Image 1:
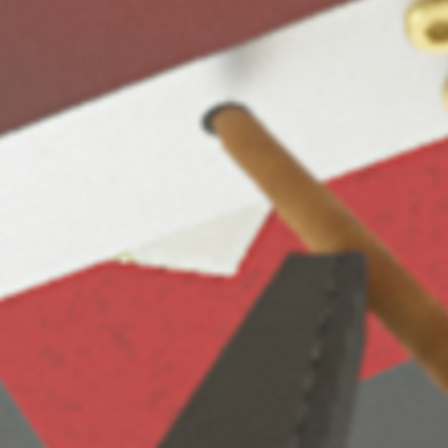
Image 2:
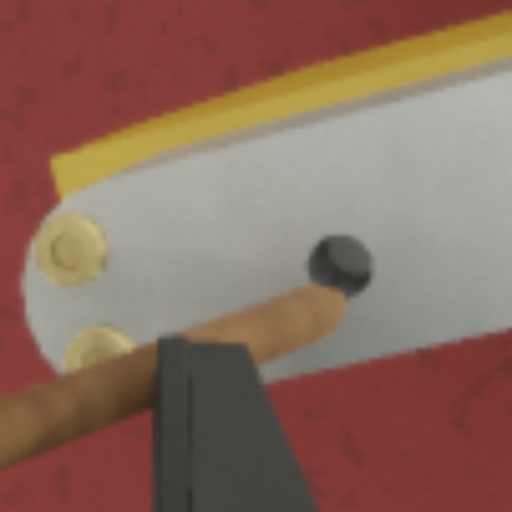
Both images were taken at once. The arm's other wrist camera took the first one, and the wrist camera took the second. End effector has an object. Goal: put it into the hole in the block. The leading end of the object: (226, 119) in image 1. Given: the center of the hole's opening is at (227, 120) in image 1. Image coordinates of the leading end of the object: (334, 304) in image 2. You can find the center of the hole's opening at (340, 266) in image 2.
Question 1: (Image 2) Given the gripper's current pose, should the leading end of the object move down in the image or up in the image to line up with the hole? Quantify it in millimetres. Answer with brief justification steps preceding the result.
Tip at (334, 304), hole at (340, 266)
Gap along the axis ≈ 2.3 mm
Pushed straight in, it lands at (337, 299)
Its miss has a component of 32.5 px down in the image
Scale that way ≈ 12.59 px/mm
Offset = 32.5 / 12.59 = 2.6 mm
=> up, 2.6 mm

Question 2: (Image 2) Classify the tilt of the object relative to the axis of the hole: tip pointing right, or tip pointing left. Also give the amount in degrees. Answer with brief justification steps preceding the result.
Tip at (334, 304)
30 mm back along its center line: (83, 401)
If it were straight, that would be at (275, 386)
The difference has a component of 201.0 px left
At about 15.09 px/mm, that's 201.0 / 15.09 = 13.3 mm
Its tail end leans asin(13.3 / 30) = 26° that way, so its tip points right
=> right, 26°

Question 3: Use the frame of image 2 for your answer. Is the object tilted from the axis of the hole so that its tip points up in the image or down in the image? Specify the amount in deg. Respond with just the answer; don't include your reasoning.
up, 5°
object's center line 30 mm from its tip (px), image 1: (427, 331)
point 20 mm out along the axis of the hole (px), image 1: (247, 304)
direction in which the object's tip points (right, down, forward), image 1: [-0.56, -0.56, 0.61]
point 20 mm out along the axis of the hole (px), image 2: (305, 312)
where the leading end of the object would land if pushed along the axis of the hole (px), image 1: (224, 100)
